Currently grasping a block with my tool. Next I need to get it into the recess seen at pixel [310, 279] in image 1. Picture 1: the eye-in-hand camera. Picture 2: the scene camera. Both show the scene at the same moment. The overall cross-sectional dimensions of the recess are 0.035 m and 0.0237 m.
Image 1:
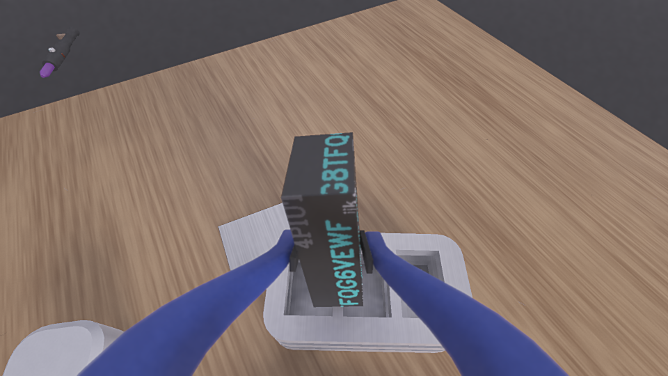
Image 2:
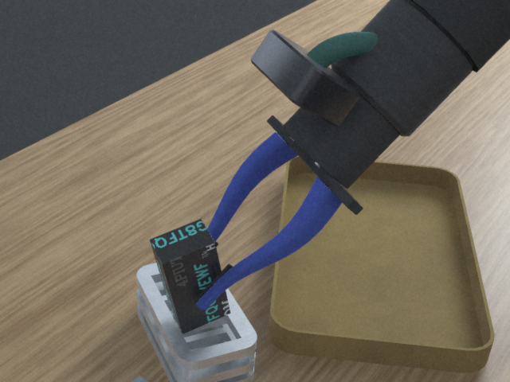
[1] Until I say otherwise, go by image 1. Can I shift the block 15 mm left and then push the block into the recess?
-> No. Swing the block's top 6 degrees right and 14 degrees closer to the camera, pivoting on its tip. Then make that move, and guide it straight in.
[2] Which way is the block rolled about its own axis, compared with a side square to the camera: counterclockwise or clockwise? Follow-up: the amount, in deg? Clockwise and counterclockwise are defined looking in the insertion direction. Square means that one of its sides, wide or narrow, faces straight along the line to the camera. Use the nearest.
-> clockwise, 9 degrees
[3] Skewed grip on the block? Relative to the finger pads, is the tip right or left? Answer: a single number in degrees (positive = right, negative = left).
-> 7
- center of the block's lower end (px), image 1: (338, 274)
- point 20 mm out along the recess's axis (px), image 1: (308, 266)
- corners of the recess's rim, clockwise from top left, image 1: (290, 247), (333, 248), (332, 316), (283, 315)
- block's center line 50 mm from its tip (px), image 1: (327, 203)
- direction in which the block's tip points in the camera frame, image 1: [0.10, 0.74, 0.67]
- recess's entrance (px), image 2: (209, 332)
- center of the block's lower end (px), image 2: (200, 311)
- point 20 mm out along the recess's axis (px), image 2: (210, 309)
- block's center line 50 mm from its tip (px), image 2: (187, 263)
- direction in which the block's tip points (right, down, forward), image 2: [0.11, 0.70, 0.71]
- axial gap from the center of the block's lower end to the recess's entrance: 6 mm
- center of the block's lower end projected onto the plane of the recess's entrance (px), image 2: (200, 318)
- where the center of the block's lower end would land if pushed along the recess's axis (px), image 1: (338, 278)
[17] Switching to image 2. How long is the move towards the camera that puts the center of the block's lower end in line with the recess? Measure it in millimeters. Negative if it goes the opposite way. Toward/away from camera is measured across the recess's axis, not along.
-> 13
